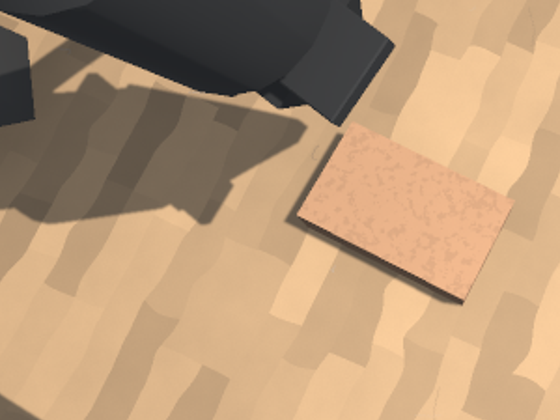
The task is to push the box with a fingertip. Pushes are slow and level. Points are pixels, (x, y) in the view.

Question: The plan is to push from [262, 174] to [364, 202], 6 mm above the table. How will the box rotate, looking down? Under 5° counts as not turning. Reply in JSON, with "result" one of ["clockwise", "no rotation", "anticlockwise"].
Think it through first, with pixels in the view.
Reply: In the view, it goes mostly right.
The center of mass is at [407, 213].
The push's line passes through the center of mass.
Pushing right, through the center of mass, slides it with almost no turn.
Answer: {"result": "no rotation"}
